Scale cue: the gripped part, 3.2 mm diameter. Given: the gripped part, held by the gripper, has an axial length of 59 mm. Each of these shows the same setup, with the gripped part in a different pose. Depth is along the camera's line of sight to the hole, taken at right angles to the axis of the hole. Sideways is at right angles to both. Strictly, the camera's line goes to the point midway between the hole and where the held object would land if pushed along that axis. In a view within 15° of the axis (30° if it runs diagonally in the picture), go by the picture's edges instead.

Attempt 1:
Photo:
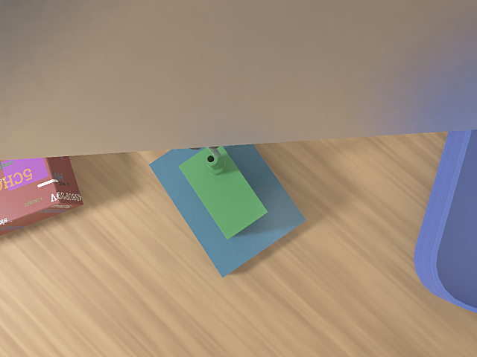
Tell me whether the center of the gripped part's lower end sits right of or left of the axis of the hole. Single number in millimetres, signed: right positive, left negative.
4

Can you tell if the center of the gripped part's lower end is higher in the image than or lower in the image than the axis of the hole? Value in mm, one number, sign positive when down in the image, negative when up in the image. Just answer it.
-1

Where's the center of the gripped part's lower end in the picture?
(217, 155)

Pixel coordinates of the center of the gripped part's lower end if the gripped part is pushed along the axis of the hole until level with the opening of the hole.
(218, 156)

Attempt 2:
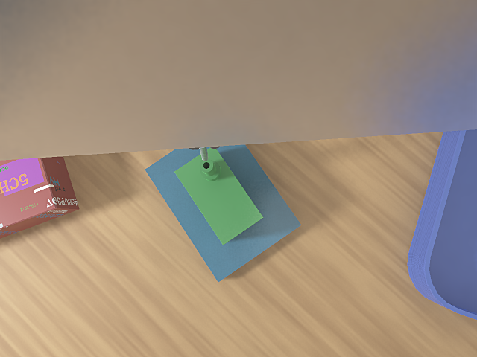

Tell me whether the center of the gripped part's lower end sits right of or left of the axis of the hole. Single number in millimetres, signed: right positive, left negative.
0

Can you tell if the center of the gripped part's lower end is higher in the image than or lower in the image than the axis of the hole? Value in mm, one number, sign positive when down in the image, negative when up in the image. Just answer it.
-3

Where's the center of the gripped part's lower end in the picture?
(205, 158)

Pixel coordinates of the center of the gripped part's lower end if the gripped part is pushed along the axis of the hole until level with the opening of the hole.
(206, 159)

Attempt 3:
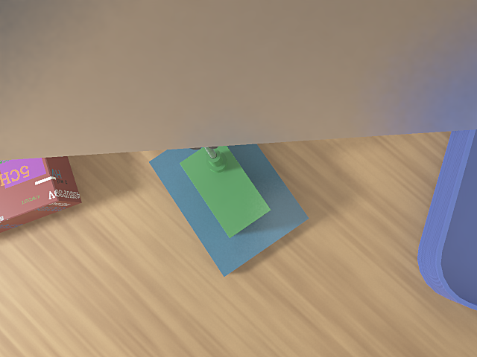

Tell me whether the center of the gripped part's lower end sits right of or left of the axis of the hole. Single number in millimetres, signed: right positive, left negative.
0

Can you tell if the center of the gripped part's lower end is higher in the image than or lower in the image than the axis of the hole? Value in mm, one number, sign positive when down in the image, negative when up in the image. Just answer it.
0

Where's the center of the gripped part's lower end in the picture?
(213, 155)

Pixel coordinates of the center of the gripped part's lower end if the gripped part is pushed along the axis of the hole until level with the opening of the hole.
(213, 155)

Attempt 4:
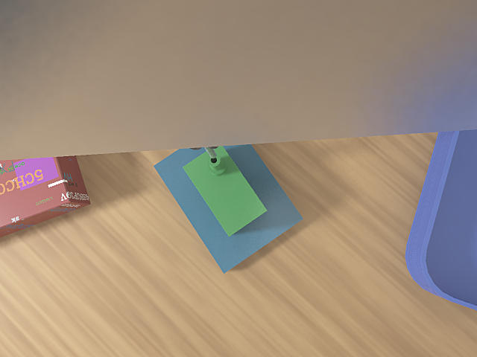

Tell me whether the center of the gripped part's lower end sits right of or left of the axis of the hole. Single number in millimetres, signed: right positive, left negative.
1

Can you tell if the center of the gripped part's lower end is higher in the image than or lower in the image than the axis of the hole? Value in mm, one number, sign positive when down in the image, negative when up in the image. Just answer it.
0

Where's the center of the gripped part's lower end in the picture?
(213, 155)

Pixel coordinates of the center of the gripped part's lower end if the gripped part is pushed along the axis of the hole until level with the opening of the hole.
(216, 160)

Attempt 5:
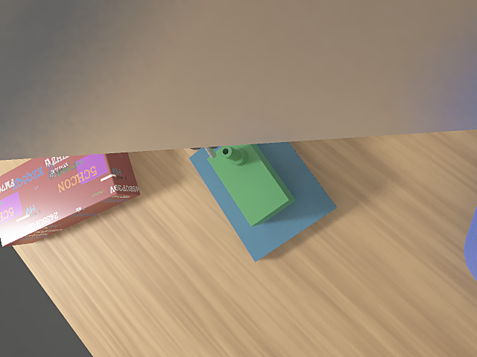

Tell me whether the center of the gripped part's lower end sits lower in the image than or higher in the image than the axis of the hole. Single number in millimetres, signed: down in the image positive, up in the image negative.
4

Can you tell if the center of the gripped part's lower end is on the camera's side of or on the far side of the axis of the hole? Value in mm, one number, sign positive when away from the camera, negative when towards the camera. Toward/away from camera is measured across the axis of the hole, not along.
-2

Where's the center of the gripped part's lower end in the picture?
(213, 155)

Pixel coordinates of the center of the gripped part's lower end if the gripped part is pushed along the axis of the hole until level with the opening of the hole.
(225, 159)

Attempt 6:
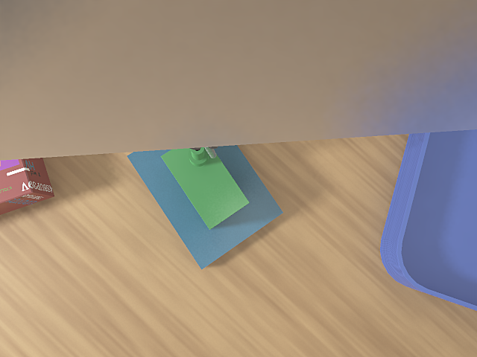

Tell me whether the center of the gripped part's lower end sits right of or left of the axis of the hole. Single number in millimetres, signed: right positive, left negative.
8

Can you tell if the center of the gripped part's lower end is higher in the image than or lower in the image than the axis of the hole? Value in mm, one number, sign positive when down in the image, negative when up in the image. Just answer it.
5

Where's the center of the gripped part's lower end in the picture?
(213, 155)

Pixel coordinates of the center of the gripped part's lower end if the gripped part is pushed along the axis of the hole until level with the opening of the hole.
(213, 157)

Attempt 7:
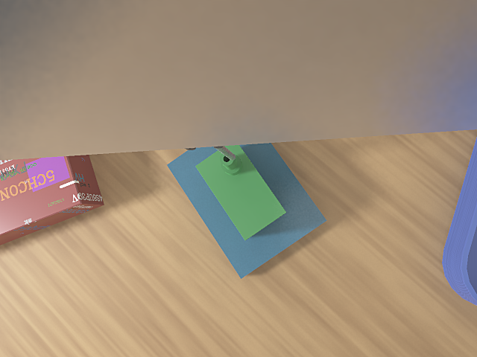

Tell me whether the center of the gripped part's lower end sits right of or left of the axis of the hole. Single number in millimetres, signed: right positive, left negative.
3

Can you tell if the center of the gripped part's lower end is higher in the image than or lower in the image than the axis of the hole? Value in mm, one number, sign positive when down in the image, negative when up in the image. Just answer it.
0

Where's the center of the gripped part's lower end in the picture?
(232, 157)

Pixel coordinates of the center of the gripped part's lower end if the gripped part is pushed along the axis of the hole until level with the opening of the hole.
(233, 158)

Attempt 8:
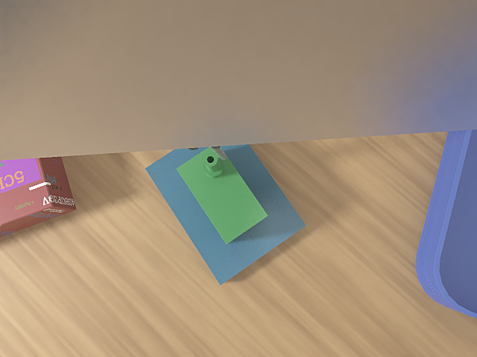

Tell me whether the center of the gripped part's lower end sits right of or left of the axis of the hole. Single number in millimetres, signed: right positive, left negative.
6

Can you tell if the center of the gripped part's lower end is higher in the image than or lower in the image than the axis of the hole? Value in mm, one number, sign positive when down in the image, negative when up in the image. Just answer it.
-1

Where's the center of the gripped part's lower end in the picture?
(223, 156)

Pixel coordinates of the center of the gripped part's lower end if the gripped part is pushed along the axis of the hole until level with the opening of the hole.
(223, 157)
